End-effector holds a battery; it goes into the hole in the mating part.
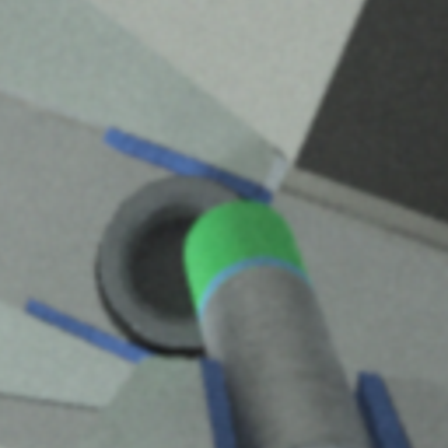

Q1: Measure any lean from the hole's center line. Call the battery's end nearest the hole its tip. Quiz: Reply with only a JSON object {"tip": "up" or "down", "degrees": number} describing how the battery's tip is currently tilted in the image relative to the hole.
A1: {"tip": "up", "degrees": 29}

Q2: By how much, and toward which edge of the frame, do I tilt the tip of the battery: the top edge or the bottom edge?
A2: 29° toward the bottom edge

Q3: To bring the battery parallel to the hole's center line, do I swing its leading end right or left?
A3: right
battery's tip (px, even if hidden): [239, 249]
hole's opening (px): [184, 259]
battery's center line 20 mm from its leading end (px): [269, 348]
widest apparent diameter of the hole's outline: 117 px
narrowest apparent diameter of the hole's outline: 115 px
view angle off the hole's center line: 4°
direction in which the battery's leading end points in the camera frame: [-0.02, -0.53, 0.85]

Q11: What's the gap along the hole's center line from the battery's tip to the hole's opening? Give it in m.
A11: Can't tell exactly from nearly end-on: probably 0.003 to 0.023 m. A side view would settle it.
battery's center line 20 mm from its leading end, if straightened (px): [246, 233]
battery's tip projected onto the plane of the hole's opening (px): [236, 258]
